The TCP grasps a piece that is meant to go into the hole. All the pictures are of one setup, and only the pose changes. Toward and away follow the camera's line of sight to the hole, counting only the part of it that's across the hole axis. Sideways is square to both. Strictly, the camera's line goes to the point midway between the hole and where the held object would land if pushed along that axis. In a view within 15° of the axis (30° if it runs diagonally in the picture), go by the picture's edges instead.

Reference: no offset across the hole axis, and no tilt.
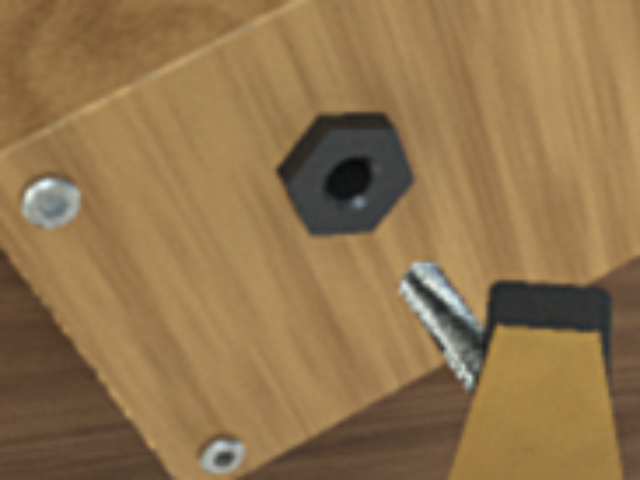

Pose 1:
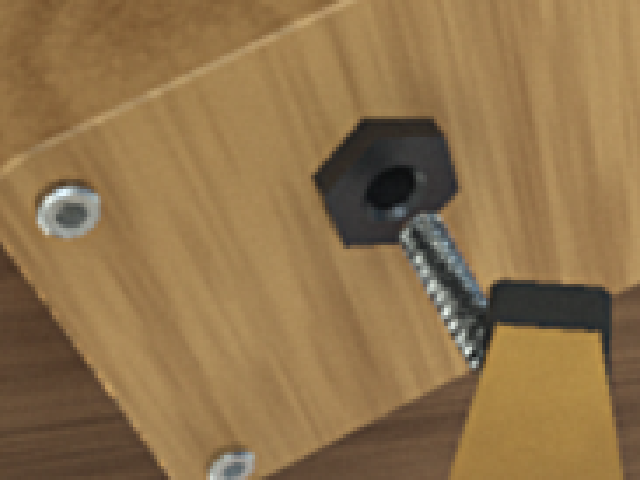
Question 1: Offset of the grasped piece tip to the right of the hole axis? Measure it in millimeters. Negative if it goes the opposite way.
0.1
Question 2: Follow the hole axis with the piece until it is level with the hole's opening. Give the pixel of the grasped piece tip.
(395,193)

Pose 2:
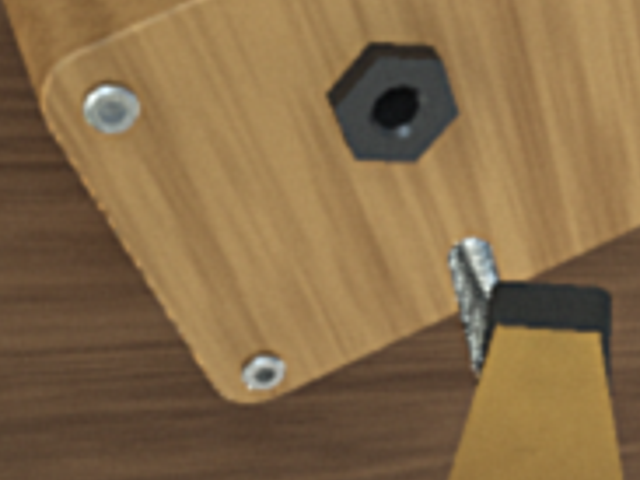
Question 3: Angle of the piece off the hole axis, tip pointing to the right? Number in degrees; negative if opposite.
11
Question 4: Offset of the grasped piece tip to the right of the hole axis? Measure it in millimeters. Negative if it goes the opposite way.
-1.0
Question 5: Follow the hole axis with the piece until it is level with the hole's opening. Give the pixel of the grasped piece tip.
(386,112)

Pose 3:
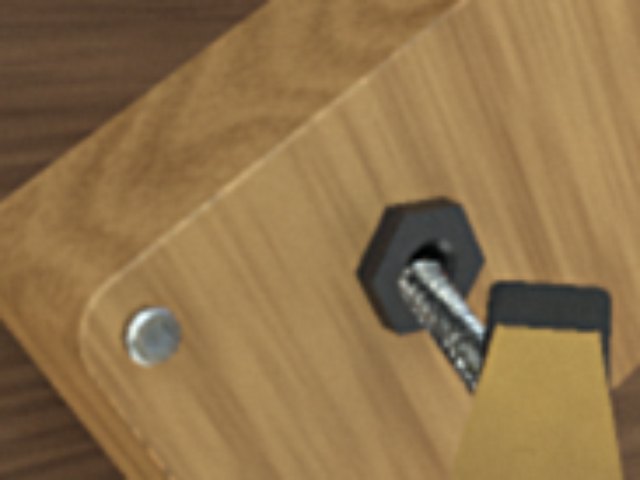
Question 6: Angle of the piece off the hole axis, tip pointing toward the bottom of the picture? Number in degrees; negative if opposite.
-20
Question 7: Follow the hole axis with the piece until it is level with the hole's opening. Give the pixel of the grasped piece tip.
(394,266)

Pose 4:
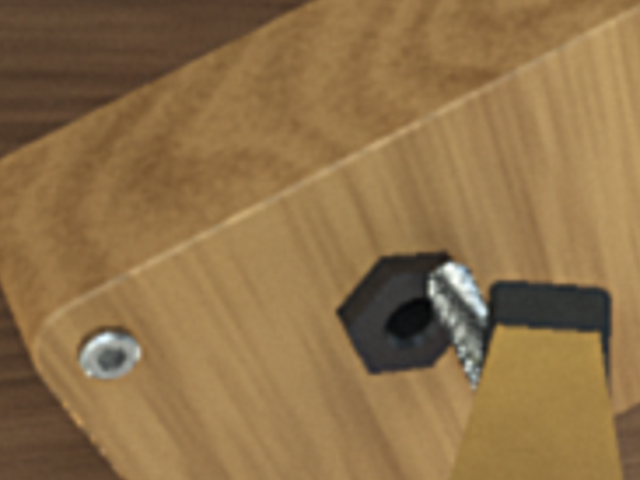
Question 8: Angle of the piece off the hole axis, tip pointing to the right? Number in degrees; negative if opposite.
7
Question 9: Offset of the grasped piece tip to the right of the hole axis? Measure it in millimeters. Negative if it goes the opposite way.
4.6
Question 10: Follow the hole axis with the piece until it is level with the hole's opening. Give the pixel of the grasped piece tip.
(447,278)

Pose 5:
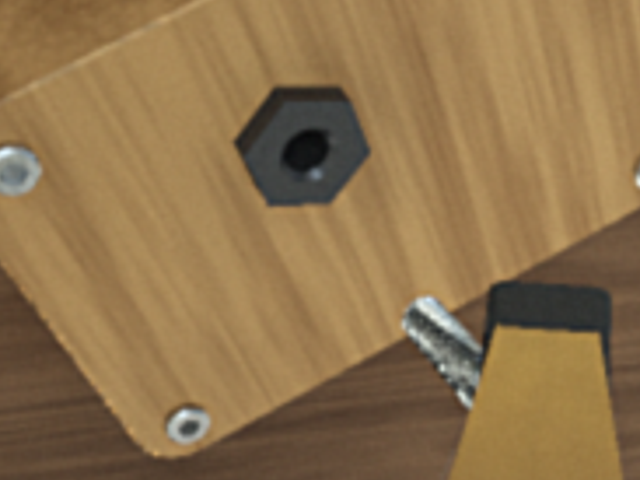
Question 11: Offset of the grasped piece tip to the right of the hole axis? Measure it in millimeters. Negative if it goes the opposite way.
0.1
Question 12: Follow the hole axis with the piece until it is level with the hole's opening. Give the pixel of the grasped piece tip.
(328,181)

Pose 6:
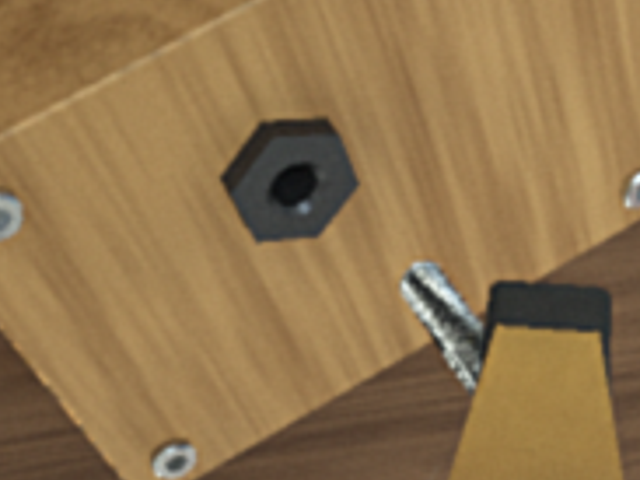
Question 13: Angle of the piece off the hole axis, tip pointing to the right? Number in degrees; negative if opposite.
1
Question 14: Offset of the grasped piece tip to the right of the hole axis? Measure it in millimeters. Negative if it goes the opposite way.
3.9
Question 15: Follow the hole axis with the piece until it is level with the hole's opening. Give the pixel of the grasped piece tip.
(335,167)

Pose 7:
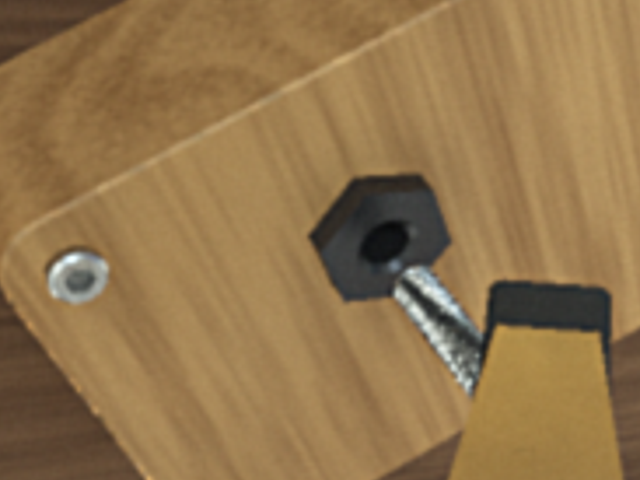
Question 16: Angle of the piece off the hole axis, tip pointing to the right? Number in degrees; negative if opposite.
-1
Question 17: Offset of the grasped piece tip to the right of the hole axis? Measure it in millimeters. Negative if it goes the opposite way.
-0.1
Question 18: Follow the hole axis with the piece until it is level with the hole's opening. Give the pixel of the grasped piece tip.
(388,249)
